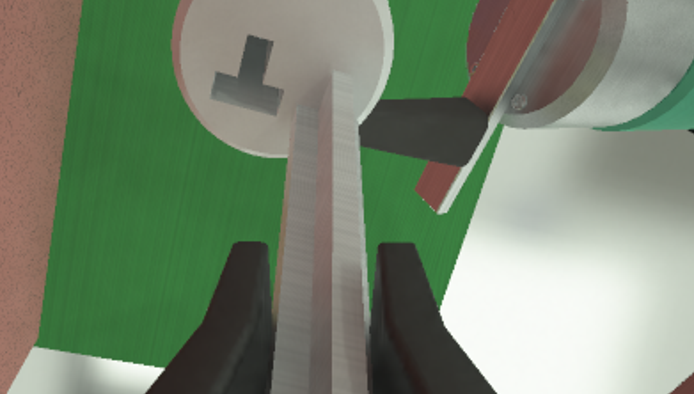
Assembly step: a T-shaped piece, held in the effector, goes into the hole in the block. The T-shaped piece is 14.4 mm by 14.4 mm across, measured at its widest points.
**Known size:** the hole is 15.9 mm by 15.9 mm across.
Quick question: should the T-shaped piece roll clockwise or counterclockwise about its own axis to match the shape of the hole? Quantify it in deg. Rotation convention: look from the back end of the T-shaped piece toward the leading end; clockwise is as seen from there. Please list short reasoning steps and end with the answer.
Across its leading end, its midline runs from (300, 95) to (361, 112)
Matched to the hole, that would run from (300, 95) to (361, 112)
So it's rolled about 0°
Answer: 0°

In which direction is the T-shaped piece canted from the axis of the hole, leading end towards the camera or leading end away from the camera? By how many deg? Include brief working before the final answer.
If it were straight, the T-shaped piece would be seen about 25° from end-on
It's seen about 24° from end-on
Its back end leans 25 - 24 = 1° towards the camera, so its leading end points away from the camera
Answer: 1° away

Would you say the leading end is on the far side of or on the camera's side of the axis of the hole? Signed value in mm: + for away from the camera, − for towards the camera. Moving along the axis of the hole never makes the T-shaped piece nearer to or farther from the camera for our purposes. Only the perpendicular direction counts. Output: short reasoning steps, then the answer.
Leading end at (331, 103), hole at (251, 74)
Gap along the axis ≈ 0.4 mm
Pushed straight in, it lands at (331, 102)
Its miss has a component of 27.0 px away from the camera
Scale that way ≈ 4.44 px/mm
Offset = 27.0 / 4.44 = 6.1 mm
Answer: 6.1

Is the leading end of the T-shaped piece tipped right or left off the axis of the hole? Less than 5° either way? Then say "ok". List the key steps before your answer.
Leading end at (331, 103)
50 mm back along its center line: (330, 233)
If it were straight, that would be at (338, 234)
The difference has a component of 8.2 px left
At about 5.98 px/mm, that's 8.2 / 5.98 = 1.4 mm
Its back end leans asin(1.4 / 50) = 2° that way, so its leading end points right
Answer: ok
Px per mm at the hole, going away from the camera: 4.6
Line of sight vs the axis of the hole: 22°
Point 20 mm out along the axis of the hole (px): (245, 115)
